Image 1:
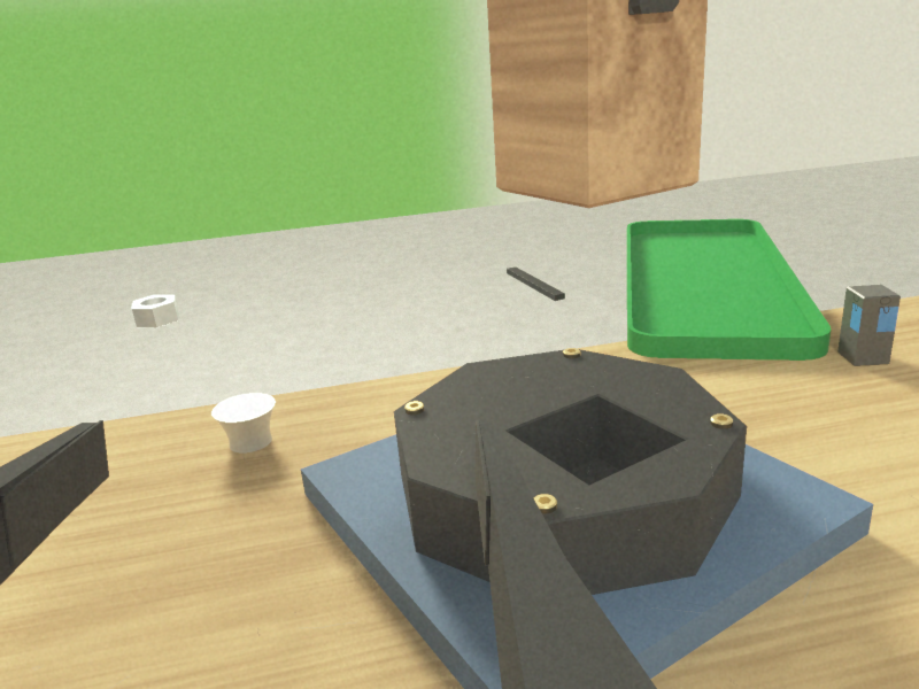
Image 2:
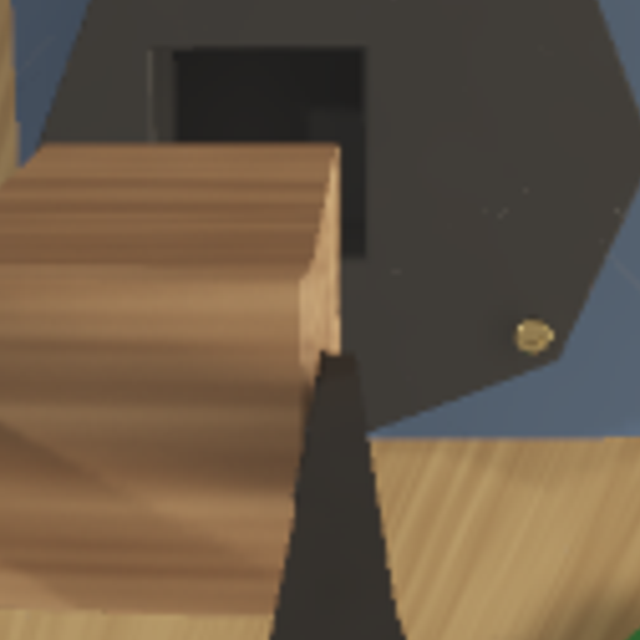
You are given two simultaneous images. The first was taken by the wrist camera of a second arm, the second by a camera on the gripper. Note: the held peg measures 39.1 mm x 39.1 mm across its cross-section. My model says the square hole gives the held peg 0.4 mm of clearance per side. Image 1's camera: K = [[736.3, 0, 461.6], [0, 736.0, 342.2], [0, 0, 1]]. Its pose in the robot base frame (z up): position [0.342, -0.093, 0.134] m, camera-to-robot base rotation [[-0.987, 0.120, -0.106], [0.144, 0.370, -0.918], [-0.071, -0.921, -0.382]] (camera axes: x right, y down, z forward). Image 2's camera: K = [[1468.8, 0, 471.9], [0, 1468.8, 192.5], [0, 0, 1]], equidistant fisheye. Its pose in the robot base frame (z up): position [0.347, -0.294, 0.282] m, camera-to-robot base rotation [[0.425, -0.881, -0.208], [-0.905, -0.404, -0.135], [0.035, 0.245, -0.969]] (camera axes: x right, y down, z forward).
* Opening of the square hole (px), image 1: (594, 434)
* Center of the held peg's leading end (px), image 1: (594, 188)
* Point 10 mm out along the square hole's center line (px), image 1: (594, 406)
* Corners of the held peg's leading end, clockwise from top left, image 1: (502, 191), (598, 172), (691, 185), (589, 208)
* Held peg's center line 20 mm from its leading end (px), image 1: (594, 113)
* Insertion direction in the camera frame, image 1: [0.07, 0.92, 0.38]
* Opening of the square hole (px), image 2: (258, 155)
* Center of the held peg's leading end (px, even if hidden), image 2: (195, 282)
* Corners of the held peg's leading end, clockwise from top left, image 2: (56, 150), (328, 150), (332, 408), (74, 404)
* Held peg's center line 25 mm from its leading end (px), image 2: (167, 347)
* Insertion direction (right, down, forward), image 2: [-0.04, -0.25, 0.97]
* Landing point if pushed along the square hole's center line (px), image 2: (256, 155)
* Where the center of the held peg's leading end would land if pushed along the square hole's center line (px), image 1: (595, 434)

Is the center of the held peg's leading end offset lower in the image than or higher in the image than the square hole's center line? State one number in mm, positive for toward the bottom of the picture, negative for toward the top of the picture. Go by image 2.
0.0

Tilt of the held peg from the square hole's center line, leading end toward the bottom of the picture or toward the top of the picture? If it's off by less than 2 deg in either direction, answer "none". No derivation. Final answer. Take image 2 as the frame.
none

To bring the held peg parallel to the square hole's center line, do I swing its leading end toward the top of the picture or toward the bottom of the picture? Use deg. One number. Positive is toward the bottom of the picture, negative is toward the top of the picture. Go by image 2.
0
